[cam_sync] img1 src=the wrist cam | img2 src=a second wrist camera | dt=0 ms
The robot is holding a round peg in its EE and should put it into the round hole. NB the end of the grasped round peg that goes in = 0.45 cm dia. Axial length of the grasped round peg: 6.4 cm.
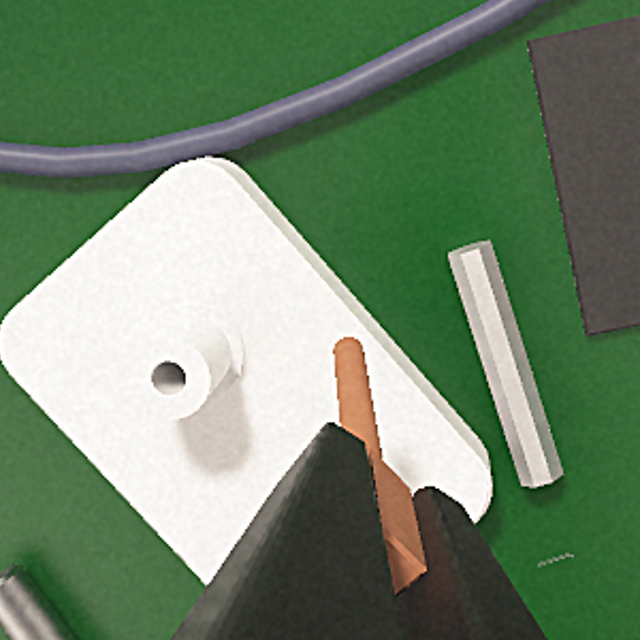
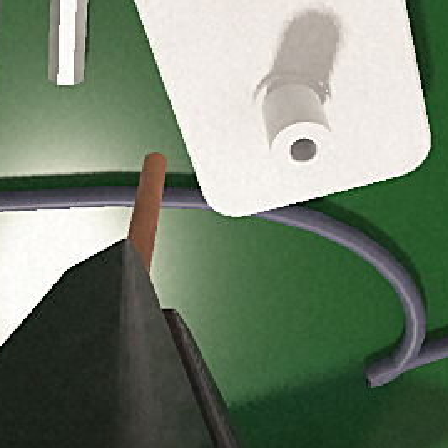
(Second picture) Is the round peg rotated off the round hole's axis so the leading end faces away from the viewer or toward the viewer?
away
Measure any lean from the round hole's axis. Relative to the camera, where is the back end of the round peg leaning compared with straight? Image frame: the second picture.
Toward the camera
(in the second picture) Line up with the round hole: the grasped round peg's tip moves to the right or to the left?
right
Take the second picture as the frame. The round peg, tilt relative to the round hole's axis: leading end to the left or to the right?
right
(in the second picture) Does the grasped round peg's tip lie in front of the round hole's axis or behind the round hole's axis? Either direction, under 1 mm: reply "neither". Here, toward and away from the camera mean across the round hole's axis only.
in front
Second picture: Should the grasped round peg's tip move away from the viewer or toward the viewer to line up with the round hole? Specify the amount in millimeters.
away, 9.9 mm
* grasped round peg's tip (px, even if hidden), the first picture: [348, 349]
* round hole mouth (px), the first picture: [168, 379]
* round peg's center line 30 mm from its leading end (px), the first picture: [359, 429]
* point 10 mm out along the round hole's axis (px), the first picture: [151, 396]
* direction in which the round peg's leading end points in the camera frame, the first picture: [-0.10, -0.26, 0.96]
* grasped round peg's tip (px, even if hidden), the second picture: [155, 161]
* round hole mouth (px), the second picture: [303, 150]
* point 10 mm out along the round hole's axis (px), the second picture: [311, 176]
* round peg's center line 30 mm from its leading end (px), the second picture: [141, 236]
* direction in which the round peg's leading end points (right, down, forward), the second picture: [0.10, -0.37, 0.92]
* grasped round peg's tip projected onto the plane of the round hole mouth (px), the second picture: [155, 132]
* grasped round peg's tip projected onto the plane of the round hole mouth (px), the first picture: [354, 333]
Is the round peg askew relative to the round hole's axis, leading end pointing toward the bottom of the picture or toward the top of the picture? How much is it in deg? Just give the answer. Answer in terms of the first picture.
up, 5.3°
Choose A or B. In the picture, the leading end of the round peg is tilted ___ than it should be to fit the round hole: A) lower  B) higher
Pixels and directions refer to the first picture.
B
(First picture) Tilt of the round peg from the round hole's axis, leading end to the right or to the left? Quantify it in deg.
left, 7.6°
